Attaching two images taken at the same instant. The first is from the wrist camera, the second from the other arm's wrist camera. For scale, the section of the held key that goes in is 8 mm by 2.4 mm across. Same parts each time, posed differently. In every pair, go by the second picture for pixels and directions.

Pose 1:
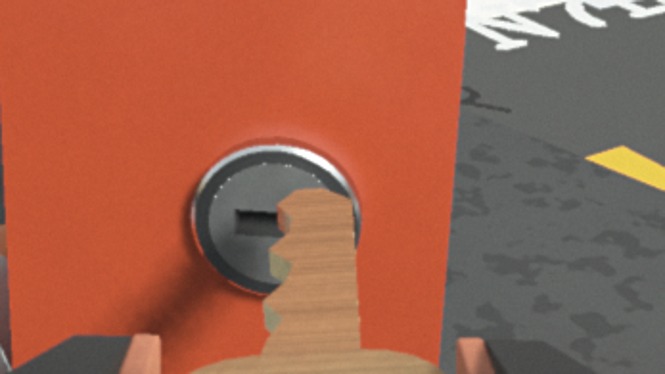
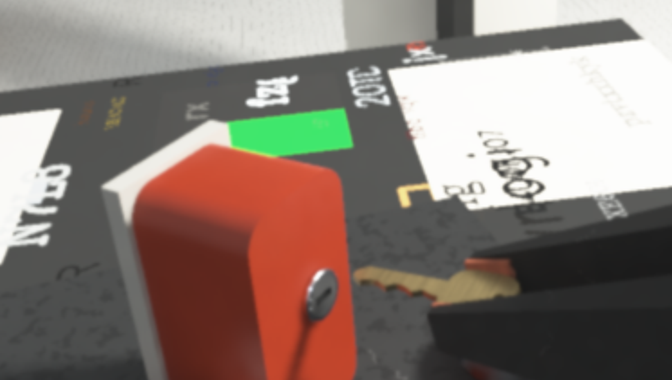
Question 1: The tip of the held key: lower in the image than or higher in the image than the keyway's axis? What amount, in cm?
0.9 cm higher

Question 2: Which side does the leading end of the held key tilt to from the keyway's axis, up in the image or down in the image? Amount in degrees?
5 degrees down

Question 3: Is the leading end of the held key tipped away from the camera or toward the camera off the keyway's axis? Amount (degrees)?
1 degree toward

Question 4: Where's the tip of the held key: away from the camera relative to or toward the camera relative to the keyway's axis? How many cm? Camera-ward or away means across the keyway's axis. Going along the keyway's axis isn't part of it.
0.2 cm toward
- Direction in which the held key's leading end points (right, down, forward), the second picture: [-0.84, -0.18, 0.51]
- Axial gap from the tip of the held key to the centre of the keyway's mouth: 1.0 cm

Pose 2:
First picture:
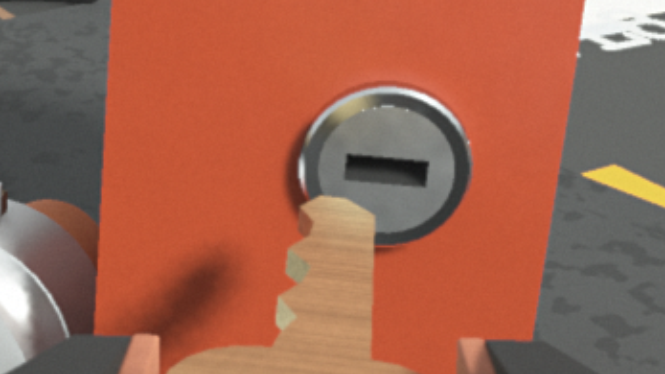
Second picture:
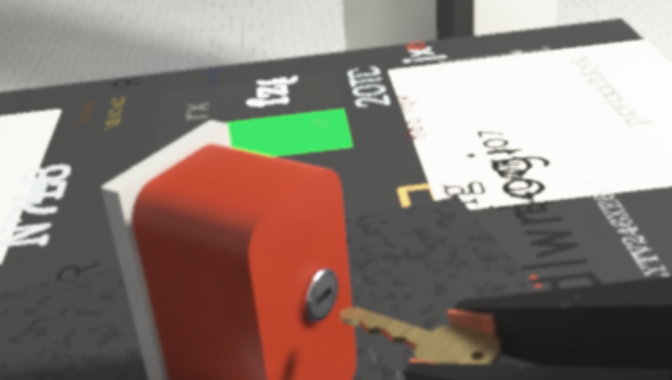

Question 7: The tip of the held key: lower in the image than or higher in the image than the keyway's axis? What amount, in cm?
0.4 cm lower

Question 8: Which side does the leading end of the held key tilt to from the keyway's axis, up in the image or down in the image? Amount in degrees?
1 degree up

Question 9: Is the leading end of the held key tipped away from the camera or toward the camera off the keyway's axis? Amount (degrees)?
3 degrees away

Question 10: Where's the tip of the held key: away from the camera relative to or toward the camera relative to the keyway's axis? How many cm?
0.4 cm toward
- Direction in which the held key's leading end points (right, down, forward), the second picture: [-0.78, -0.26, 0.57]
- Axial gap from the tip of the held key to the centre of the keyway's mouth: 1.1 cm

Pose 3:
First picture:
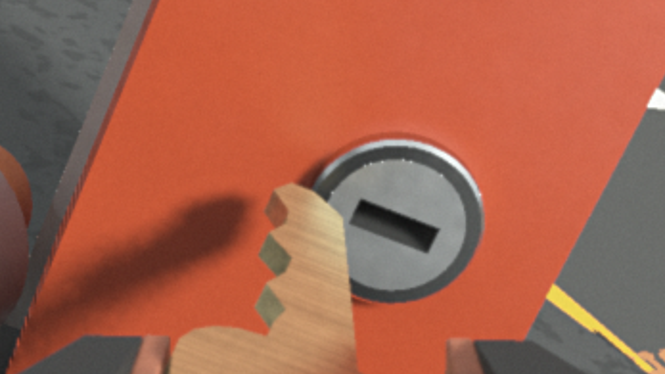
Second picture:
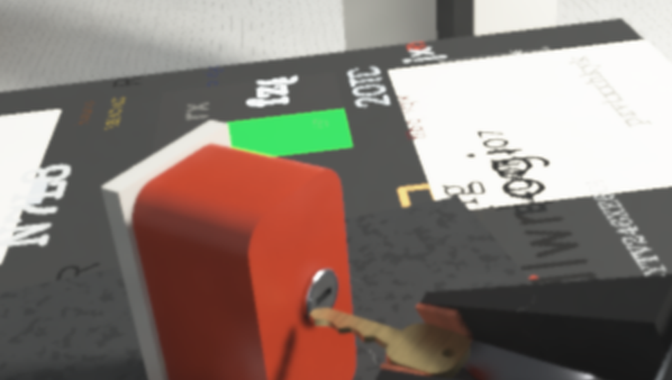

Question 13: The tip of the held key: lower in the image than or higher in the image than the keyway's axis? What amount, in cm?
0.7 cm lower

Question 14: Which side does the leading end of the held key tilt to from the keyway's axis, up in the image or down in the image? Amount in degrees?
1 degree down

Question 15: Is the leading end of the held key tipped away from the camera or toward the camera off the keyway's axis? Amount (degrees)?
1 degree toward

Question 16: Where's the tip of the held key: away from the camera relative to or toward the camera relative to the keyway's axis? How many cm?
0.8 cm toward
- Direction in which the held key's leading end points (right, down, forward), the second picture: [-0.82, -0.25, 0.52]
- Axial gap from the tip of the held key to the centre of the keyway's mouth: 0.3 cm

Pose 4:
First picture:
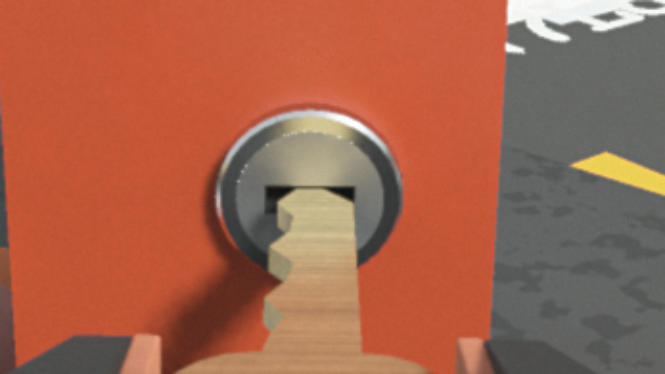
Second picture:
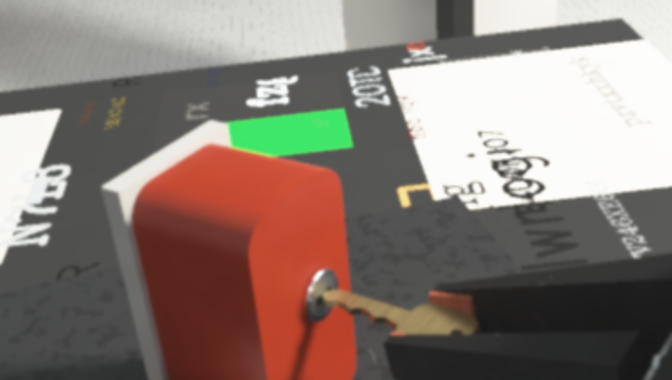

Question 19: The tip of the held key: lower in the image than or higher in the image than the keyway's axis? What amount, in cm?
0.0 cm

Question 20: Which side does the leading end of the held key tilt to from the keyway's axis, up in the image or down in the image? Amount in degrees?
0 degrees

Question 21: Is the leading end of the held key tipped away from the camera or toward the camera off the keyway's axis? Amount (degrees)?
0 degrees

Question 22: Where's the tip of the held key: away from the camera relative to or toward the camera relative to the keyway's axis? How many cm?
0.0 cm
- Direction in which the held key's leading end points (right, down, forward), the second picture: [-0.81, -0.26, 0.53]
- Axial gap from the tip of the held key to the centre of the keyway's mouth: 0.0 cm

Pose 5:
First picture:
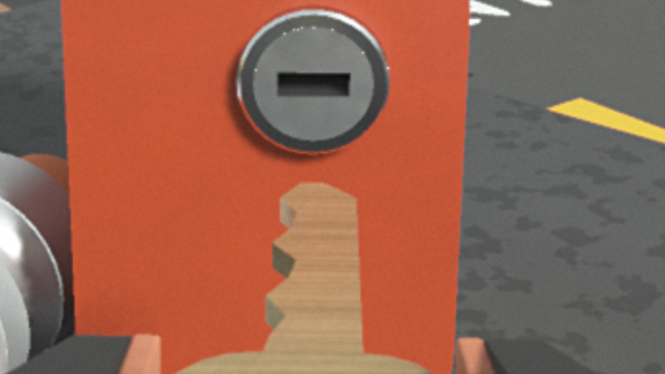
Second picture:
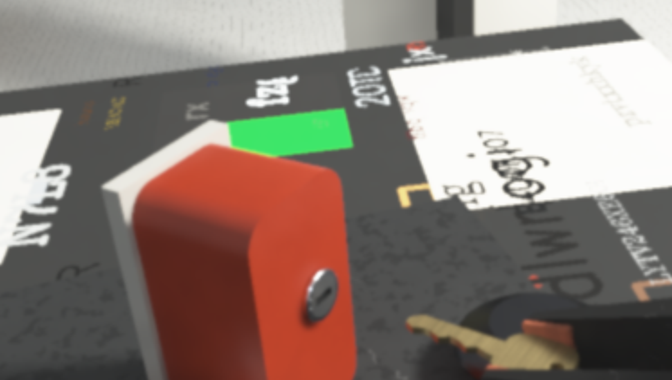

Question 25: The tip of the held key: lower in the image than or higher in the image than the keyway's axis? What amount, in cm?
0.0 cm

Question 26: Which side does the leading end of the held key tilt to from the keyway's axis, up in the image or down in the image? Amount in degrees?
1 degree up

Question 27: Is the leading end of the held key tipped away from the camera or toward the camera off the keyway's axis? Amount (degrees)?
0 degrees

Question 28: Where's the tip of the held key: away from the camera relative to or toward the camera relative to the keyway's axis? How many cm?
0.0 cm
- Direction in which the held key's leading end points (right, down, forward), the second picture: [-0.81, -0.28, 0.52]
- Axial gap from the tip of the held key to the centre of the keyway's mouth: 3.1 cm

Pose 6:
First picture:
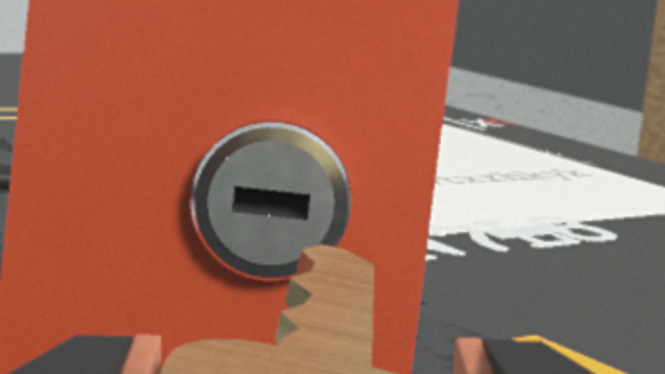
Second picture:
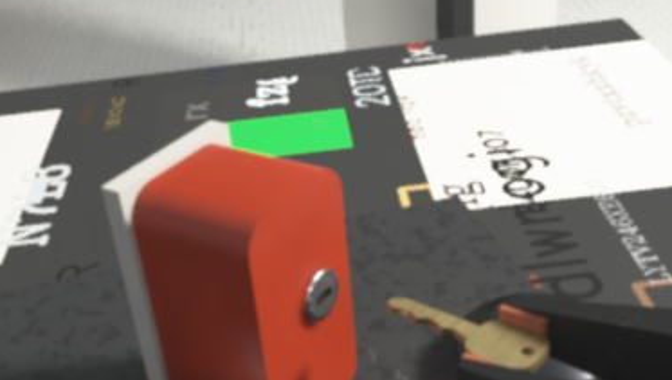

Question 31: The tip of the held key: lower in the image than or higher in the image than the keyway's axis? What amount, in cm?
0.4 cm higher

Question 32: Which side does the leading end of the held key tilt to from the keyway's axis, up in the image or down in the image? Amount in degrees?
4 degrees up

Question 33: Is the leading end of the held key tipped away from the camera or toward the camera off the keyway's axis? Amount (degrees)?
1 degree away

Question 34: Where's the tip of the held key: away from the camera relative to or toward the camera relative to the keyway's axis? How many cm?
0.5 cm away
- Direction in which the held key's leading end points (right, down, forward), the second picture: [-0.78, -0.31, 0.54]
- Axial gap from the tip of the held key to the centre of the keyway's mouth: 2.1 cm
